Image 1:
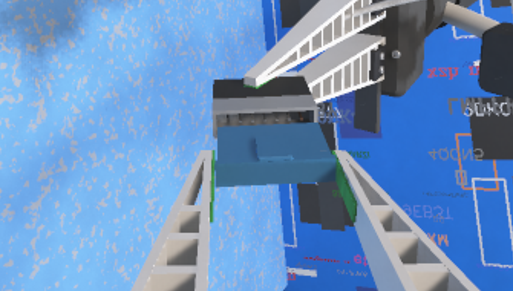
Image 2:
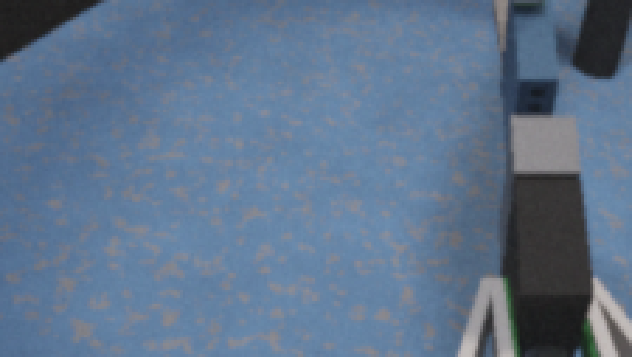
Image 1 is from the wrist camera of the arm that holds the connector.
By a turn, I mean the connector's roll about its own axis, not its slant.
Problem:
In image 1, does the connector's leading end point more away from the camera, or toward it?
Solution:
Away
